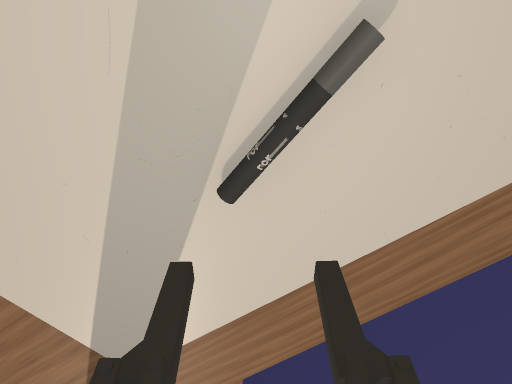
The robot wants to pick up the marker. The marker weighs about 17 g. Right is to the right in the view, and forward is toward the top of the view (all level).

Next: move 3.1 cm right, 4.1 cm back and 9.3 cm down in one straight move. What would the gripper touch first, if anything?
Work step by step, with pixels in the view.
Path of the gripper's tip: (254, 270) to (296, 216)
Height above the table: 10.7 cm to 1.4 cm
Nothing is in the way.
Answer: Nothing
